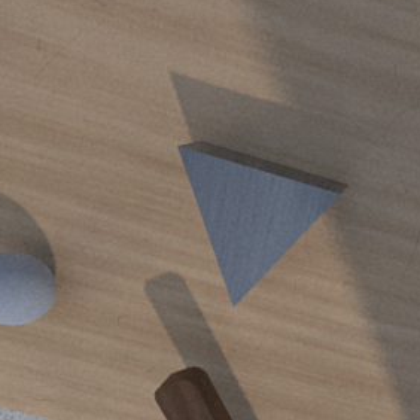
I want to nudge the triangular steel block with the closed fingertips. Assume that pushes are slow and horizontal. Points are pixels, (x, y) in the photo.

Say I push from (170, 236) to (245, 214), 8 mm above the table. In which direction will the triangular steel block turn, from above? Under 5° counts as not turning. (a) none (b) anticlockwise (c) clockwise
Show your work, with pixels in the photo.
In the photo, it goes mostly right.
The center of mass is at (259, 212).
The push's line passes through the center of mass.
Pushing right, through the center of mass, slides it with almost no turn.
Answer: a
